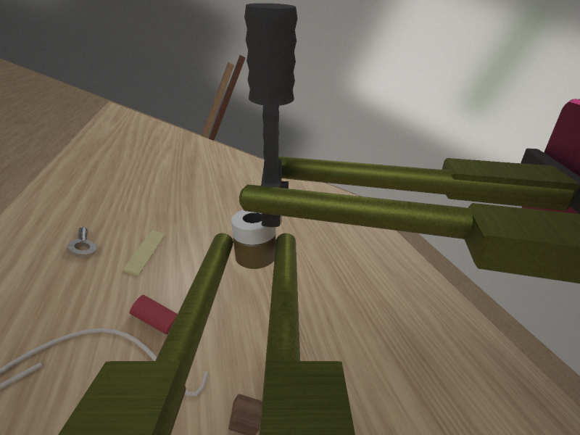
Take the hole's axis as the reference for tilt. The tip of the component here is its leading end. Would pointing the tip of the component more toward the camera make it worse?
No
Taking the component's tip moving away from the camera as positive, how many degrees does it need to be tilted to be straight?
-10°
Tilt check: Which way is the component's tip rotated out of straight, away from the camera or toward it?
The tip is rotated 10° away from the camera.
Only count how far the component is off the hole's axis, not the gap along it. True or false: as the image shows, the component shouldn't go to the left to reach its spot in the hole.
False
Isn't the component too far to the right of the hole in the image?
Yes
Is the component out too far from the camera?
No
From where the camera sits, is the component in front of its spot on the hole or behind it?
in front
